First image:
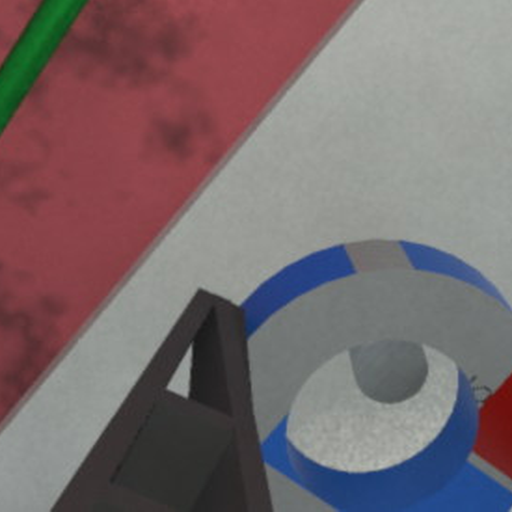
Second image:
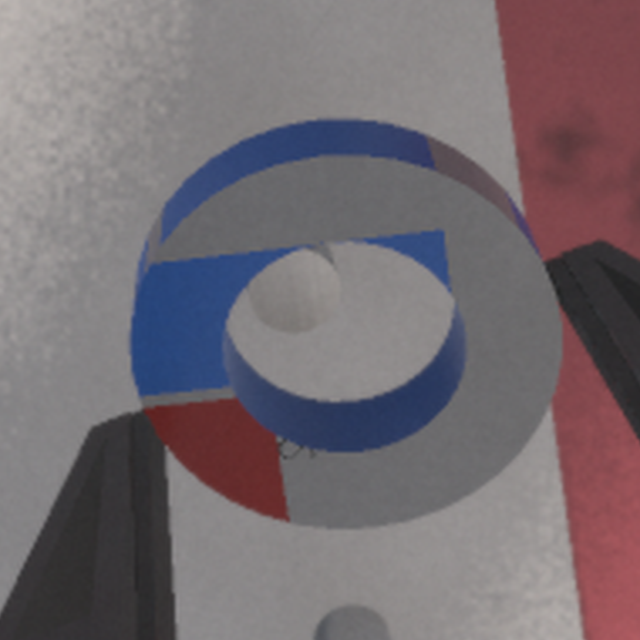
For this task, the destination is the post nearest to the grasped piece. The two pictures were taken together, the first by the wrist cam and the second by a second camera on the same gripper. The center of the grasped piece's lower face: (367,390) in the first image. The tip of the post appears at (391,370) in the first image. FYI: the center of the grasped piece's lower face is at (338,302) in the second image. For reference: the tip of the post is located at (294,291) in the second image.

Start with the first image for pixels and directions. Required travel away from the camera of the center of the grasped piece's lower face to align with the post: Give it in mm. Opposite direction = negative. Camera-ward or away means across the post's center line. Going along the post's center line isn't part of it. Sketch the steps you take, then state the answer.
The first image: leading end at (367,390), post at (391,370)
The second image: leading end at (338,302), post at (294,291)
Let g be the gap along the axis, d the offset away from the first image's camera, and s the offset to the right in the first image
s ≈ -2.9 mm
In the first image it looks 1.3 mm out along the axis: 0.53 g + 0.85 d + 0.02 s = 1.3
In the second image it looks 1.6 mm out along the axis: 0.47 g - 0.57 d + 0.68 s = 1.6
Solving: g = 5.4 mm, d = -1.8 mm
Answer: 1.8
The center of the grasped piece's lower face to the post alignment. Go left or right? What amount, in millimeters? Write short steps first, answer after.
Leading end at (367,390), post at (391,370)
Gap along the axis ≈ 5.3 mm
Pushed straight on, it lands at (360,362)
Its miss has a component of 27.1 px left
Scale that way ≈ 9.52 px/mm
Offset = 27.1 / 9.52 = 2.8 mm
Answer: 2.8 mm right
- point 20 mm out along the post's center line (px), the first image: (424,491)
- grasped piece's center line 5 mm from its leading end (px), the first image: (379,418)
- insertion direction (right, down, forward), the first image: [-0.02, -0.25, 0.97]
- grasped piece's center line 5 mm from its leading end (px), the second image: (342,337)
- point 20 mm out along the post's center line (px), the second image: (325,422)
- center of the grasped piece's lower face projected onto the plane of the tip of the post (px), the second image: (329,272)
